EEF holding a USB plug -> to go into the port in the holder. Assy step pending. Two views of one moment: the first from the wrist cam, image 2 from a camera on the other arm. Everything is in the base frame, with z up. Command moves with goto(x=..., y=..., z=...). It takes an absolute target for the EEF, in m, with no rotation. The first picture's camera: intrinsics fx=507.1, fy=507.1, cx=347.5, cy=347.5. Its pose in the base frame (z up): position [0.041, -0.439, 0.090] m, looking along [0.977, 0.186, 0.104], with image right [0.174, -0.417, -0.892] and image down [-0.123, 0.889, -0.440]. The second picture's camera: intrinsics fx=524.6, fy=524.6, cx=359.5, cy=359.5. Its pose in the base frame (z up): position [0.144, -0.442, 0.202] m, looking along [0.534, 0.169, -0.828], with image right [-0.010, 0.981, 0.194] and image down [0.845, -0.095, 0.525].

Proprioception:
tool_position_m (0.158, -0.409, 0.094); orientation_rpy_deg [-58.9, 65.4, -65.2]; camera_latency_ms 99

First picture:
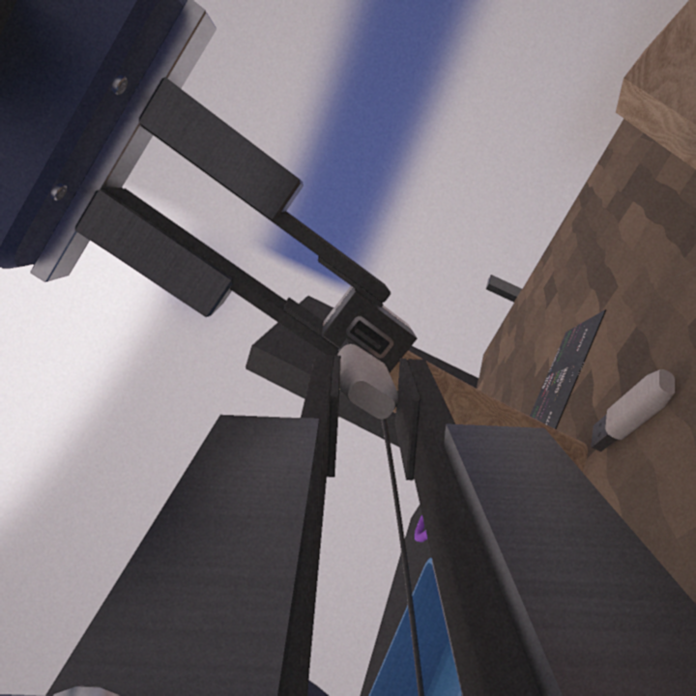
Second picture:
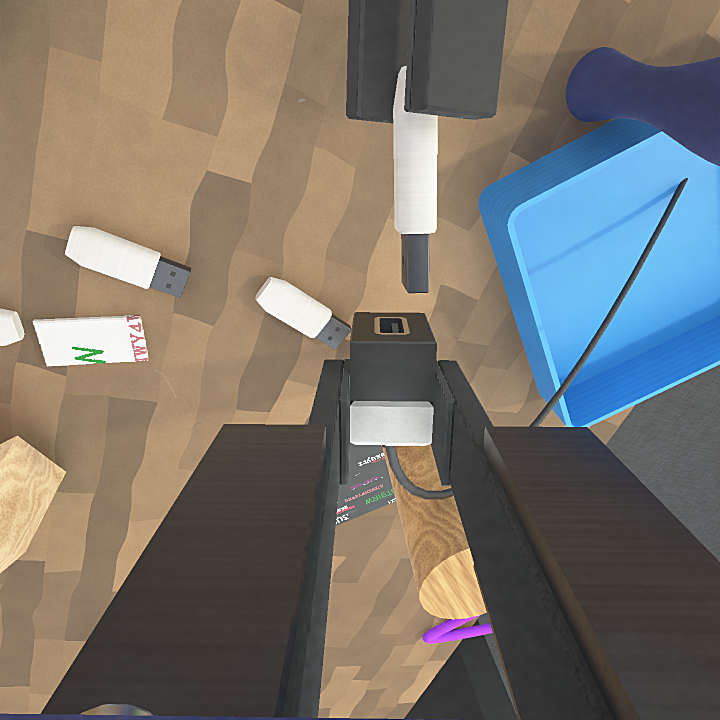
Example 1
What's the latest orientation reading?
[-58.9, 65.4, -65.2]
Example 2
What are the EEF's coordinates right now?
(0.158, -0.409, 0.094)
